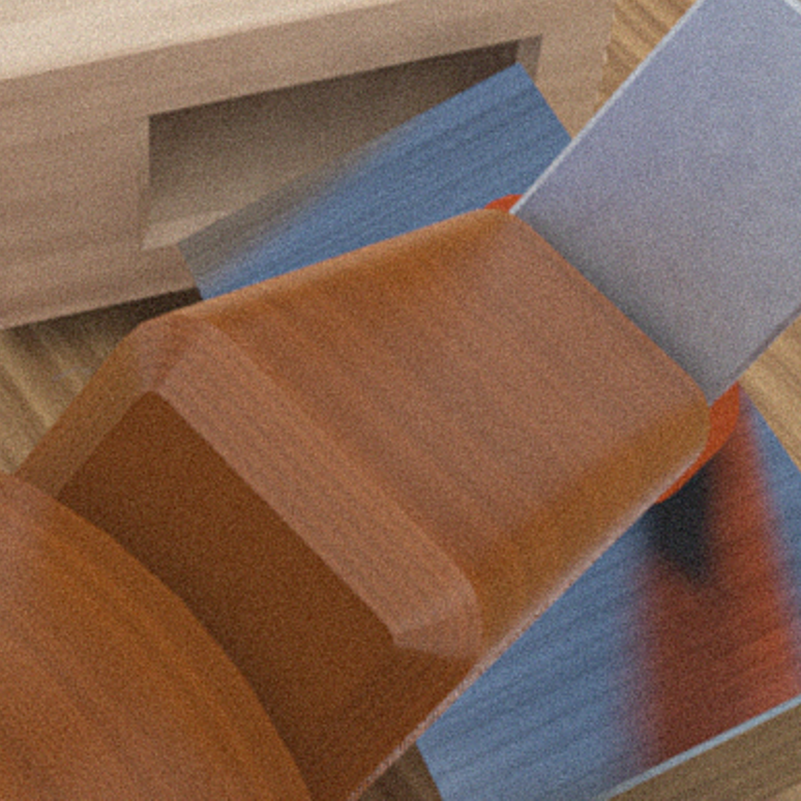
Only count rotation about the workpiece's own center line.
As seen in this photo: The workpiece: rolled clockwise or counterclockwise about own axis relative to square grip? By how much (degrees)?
clockwise, 30 degrees
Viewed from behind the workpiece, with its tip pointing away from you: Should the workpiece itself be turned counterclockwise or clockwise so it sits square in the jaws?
counterclockwise
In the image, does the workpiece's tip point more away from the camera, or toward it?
away
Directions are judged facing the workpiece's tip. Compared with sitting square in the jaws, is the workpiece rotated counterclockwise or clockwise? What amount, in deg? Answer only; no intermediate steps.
counterclockwise, 30 degrees
